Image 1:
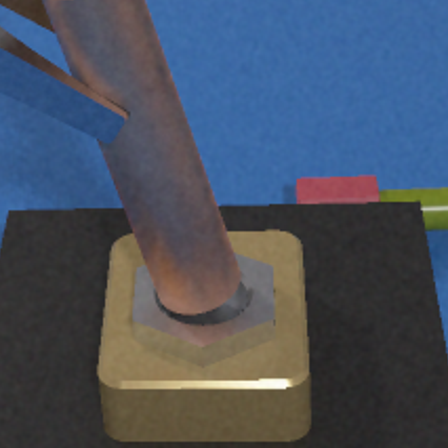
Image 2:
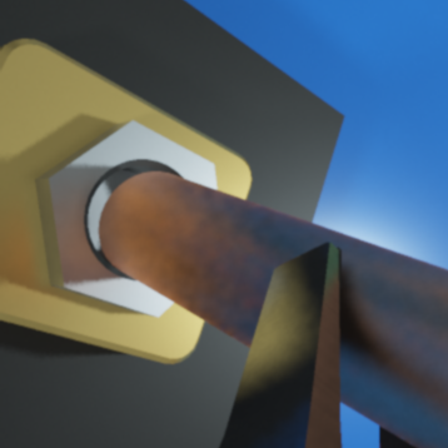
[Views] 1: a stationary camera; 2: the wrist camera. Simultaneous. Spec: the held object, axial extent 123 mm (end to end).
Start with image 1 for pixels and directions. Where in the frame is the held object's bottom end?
(199,282)
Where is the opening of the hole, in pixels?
(203,292)
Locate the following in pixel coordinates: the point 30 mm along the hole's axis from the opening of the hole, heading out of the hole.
(198,217)
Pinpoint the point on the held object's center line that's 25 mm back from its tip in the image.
(177,225)
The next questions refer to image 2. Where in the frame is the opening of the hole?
(145,220)
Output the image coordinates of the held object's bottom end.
(152,224)
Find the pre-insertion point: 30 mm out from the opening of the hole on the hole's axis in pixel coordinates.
(210,219)
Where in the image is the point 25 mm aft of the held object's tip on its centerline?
(204,248)
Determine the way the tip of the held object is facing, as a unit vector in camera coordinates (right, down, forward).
[-0.72, -0.21, 0.66]
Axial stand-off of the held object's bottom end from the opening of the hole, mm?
4 mm
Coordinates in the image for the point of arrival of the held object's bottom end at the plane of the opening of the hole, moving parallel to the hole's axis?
(144,224)
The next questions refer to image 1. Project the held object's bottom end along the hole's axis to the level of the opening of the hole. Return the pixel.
(199,292)
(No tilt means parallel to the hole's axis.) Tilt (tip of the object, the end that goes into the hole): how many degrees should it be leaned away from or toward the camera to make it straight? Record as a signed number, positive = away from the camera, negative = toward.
-3°
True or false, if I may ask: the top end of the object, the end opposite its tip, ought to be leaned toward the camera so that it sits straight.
False
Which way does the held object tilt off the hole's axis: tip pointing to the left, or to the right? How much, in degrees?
12° right
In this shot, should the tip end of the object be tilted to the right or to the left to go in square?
It should be tilted to the left.
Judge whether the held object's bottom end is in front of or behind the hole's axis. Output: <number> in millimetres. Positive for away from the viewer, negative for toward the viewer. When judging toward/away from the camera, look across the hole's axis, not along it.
0
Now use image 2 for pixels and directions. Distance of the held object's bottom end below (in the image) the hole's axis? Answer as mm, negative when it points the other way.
1
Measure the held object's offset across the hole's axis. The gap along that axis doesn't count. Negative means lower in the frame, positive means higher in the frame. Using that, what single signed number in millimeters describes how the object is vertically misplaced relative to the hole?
-1 mm
